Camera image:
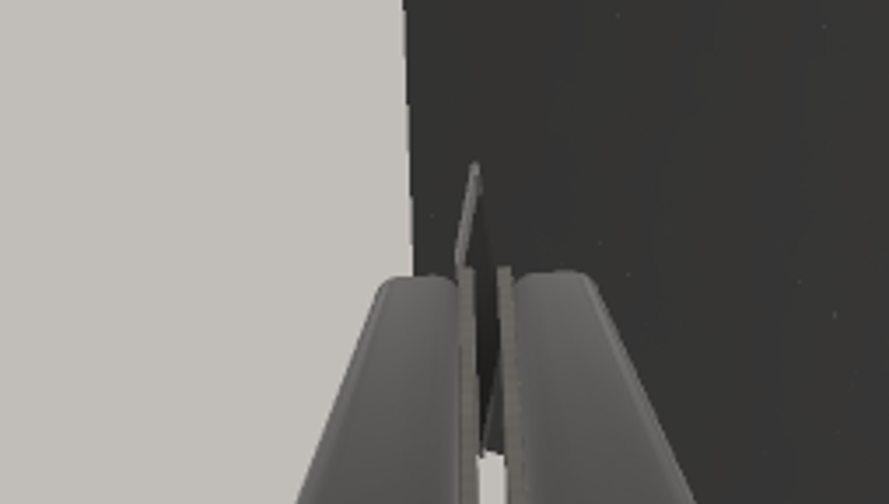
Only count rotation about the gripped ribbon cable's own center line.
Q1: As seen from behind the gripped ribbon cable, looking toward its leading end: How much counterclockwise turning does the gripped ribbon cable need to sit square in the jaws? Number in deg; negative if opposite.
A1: 12

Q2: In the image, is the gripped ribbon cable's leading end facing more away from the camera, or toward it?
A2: away

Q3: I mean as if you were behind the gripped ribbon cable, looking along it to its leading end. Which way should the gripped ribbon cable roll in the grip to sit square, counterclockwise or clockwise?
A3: counterclockwise

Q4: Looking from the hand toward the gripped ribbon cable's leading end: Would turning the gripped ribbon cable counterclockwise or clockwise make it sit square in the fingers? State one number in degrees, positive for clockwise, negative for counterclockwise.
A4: -12
